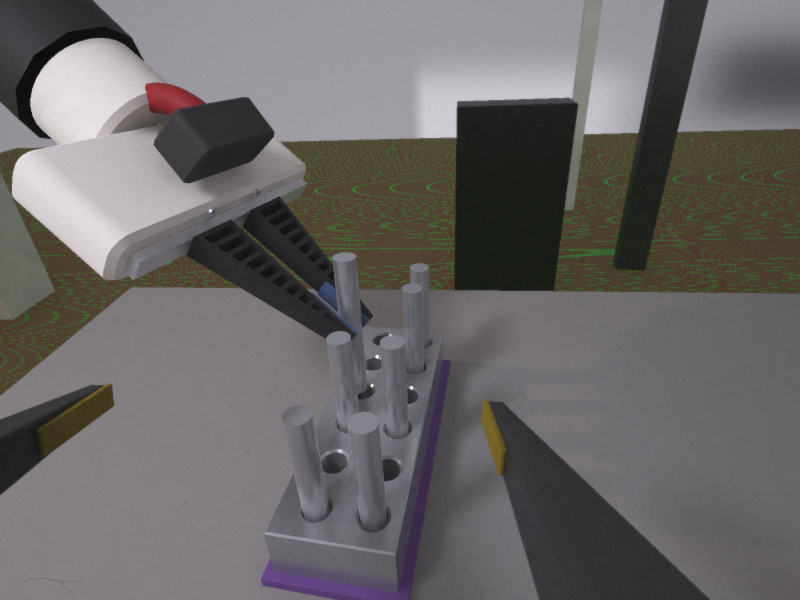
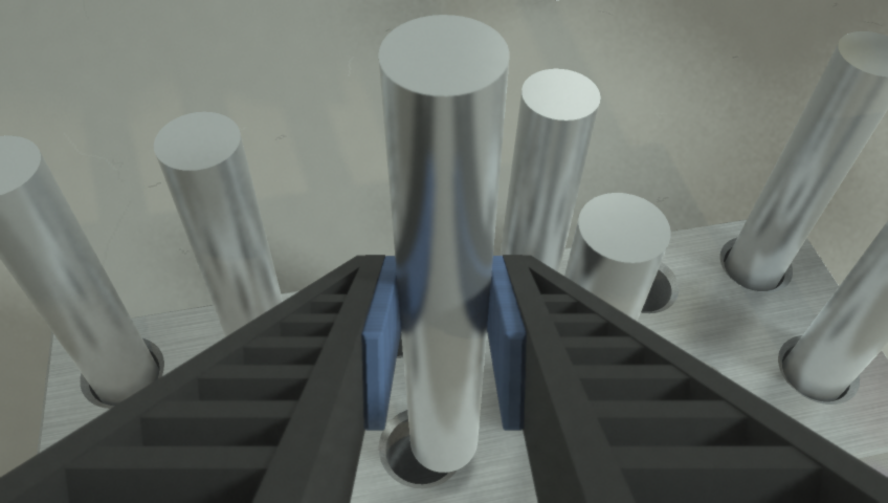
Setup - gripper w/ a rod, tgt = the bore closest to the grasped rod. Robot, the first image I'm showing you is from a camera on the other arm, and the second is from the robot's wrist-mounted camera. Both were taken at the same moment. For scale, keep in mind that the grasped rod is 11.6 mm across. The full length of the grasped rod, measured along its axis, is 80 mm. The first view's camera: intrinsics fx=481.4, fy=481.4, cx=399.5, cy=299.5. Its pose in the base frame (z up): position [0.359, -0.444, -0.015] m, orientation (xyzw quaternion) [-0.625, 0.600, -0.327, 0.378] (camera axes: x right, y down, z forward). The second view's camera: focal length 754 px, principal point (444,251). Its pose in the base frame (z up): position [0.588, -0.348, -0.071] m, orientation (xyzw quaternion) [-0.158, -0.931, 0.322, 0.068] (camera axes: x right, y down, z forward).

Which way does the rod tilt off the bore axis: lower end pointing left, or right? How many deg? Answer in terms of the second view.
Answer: Right, 1°
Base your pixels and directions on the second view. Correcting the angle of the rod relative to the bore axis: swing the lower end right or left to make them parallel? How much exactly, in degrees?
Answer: Left, 1°
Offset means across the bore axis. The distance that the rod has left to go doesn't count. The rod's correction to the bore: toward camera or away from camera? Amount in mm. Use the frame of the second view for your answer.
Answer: Away from camera, 1 mm.
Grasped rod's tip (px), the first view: (357,387)
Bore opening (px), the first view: (362,390)
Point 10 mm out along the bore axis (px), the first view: (360,376)
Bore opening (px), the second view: (421,446)
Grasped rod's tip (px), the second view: (443,439)
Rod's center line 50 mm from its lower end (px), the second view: (443,261)
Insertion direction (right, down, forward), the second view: [-0.02, 0.62, 0.78]
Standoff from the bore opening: 0.5 cm
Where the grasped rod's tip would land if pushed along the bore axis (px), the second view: (443,451)
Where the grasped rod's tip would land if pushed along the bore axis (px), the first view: (357,394)
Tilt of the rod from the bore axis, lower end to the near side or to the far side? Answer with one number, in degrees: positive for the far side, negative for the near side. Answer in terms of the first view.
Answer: -1
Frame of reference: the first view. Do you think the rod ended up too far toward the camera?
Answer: Yes
